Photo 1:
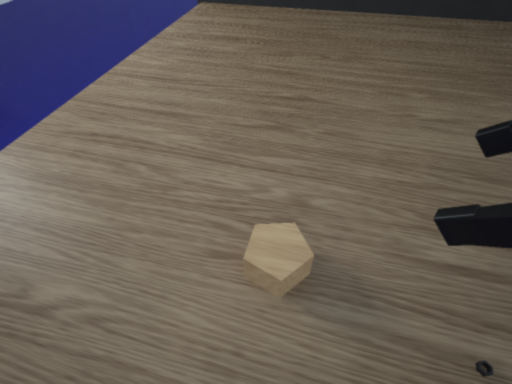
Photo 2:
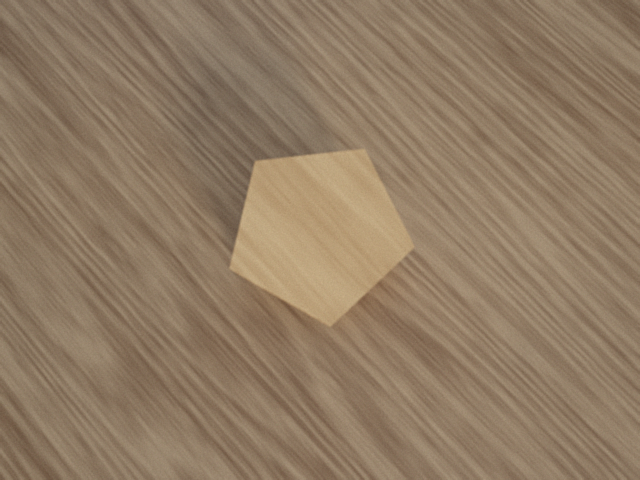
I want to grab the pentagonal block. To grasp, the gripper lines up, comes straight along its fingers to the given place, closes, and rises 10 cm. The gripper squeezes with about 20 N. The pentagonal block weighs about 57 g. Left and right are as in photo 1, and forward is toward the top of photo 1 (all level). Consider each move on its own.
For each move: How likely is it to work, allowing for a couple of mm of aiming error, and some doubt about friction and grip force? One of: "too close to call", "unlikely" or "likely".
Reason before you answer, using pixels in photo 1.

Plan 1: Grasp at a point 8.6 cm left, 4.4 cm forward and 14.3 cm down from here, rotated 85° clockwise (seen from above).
Open fingertips: [242, 243] and [299, 277]
Their height above the table: 3.0 cm
Way in: clear.
The fingers overlap it by 1.2 cm from their tips.
Width at the pads: 5.0 cm
Once gripped, the pads press on it about 25° from head-on.
Weight: about 57 g
Center of mass: [276, 256]
The pads can hold that.
Answer: likely

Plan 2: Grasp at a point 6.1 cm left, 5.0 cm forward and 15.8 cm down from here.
Open fingertips: [276, 285] and [311, 240]
Their height above the table: 1.5 cm
Way in: a finger hits the pentagonal block at [282, 281].
Answer: unlikely

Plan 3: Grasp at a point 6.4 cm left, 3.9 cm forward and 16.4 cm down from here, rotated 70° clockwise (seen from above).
Open fingertips: [261, 265] and [324, 284]
Their height above the table: 0.9 cm
Way in: a finger hits the pentagonal block at [255, 265].
Answer: unlikely

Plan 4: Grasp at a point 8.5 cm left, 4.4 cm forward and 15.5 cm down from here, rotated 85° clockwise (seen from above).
Open fingertips: [243, 250] and [299, 283]
Their height above the table: 1.8 cm
Way in: clear.
The fingers overlap it by 2.3 cm from their tips.
Width at the pads: 5.1 cm
Once gripped, the pads press on it about 20° from head-on.
Weight: about 57 g
Center of mass: [276, 256]
The pads can hold that.
Answer: likely

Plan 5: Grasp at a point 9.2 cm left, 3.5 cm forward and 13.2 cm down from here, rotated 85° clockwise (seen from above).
Open fingertips: [234, 244] and [294, 279]
Their height above the table: 4.1 cm
Way in: clear.
Between the pads: nothing. They close 0.3 cm short of it.
Answer: unlikely

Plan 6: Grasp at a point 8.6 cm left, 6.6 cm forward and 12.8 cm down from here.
Open fingertips: [247, 252] and [288, 210]
Their height above the table: 4.5 cm
Way in: clear.
Between the pads: nothing. They close 0.8 cm to the side of it.
Answer: unlikely
